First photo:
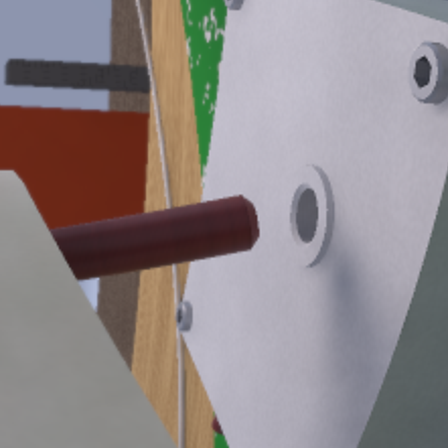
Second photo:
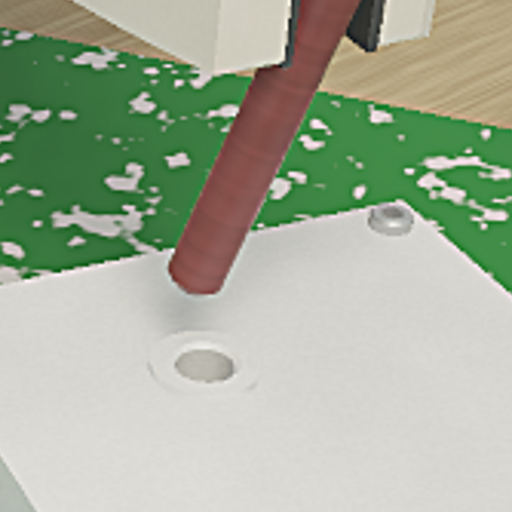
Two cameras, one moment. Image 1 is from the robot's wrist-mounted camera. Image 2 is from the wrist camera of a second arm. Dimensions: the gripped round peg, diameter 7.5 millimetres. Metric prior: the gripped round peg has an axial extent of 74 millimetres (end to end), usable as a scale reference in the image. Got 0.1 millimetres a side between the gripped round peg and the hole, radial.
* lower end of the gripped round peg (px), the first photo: (254, 220)
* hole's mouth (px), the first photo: (303, 215)
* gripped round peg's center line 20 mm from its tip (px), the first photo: (109, 247)
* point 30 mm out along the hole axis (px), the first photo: (100, 208)
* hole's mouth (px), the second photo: (205, 361)
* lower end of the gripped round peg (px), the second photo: (190, 284)
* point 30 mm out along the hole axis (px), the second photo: (227, 155)
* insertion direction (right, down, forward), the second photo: [-0.01, 0.78, 0.62]
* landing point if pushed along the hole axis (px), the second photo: (185, 346)
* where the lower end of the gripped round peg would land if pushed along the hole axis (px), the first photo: (316, 222)

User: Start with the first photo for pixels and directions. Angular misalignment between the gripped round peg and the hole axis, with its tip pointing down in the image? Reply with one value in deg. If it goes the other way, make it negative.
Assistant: -12

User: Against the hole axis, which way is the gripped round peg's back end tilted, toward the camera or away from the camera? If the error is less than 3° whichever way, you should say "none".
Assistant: away

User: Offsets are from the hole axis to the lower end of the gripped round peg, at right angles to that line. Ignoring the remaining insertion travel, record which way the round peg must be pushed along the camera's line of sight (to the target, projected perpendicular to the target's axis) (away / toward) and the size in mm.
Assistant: Away, 4.2 mm

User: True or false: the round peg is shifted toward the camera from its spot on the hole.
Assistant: True

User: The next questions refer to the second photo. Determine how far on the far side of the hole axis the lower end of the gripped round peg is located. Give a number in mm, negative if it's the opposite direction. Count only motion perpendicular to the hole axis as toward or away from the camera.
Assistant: +3.2

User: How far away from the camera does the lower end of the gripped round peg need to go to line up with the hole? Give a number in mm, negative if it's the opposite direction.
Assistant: -3.2
